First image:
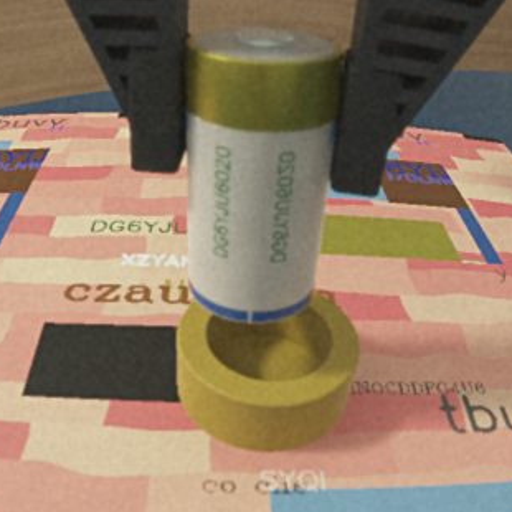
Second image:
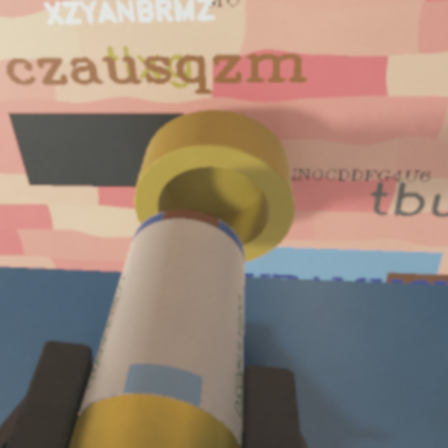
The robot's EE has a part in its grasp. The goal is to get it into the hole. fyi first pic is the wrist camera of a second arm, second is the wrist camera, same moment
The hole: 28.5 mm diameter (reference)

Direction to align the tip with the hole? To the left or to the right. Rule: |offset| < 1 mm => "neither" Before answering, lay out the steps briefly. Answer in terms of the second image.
Tip at (187, 251), hole at (212, 210)
Gap along the axis ≈ 13.8 mm
Pushed straight in, it lands at (193, 209)
Its miss has a component of 19.5 px to the left
Scale that way ≈ 3.92 px/mm
Offset = 19.5 / 3.92 = 5.0 mm
=> Right
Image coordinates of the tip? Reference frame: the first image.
(251, 283)
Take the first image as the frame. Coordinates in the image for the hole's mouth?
(269, 334)
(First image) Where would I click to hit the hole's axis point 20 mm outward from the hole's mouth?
(278, 261)
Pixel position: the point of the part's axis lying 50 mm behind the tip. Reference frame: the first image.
(265, 41)
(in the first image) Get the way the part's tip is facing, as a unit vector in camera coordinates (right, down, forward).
[-0.02, 0.76, 0.65]
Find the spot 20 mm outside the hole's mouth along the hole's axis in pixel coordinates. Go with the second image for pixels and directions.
(207, 277)
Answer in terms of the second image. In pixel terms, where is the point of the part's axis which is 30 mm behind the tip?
(166, 386)
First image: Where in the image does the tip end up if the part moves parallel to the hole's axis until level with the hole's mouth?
(247, 332)
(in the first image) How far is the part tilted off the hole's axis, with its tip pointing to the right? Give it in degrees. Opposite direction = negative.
+1
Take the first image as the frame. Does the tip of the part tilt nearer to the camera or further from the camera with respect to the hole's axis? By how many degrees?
Nearer, 2°
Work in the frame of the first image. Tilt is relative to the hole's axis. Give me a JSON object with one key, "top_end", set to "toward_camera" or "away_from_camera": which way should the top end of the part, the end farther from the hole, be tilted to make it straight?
{"top_end": "toward_camera"}
